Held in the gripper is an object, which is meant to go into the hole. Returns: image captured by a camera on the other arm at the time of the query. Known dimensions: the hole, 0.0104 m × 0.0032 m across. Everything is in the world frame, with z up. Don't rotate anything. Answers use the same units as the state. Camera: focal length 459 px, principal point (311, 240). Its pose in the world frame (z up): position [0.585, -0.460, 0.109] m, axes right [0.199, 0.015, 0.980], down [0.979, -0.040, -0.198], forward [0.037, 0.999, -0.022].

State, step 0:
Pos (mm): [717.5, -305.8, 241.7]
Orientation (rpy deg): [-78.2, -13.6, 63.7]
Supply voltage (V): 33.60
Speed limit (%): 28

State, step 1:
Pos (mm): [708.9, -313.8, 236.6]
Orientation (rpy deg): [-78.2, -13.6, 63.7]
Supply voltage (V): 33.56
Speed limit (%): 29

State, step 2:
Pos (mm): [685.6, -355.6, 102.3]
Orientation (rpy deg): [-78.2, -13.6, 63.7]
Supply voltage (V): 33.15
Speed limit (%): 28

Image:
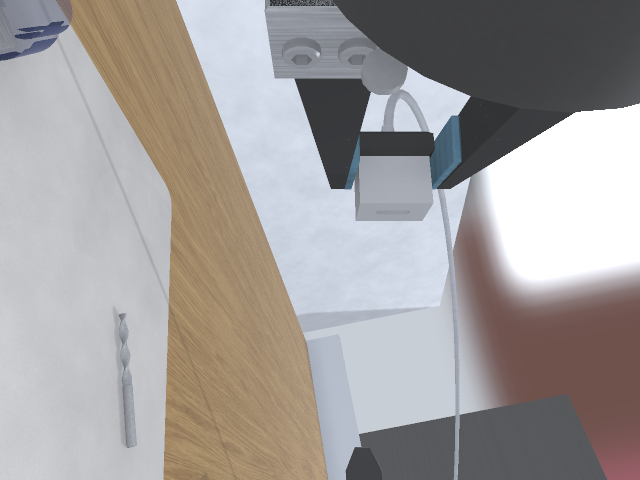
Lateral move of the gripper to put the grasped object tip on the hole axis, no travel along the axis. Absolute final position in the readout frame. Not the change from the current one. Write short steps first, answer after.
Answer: Now at [685.6, -355.6, 102.3]
Move by [2.3, 0.1, 11.5]
x: 685.6 + 2.3 = 687.9
y: -355.6 + 0.1 = -355.5
z: 102.3 + 11.5 = 113.8
=> [687.9, -355.5, 113.8]

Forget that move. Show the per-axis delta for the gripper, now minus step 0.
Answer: [-31.9, -49.8, -139.4]

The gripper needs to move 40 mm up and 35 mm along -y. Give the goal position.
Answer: [685.6, -390.6, 142.3]
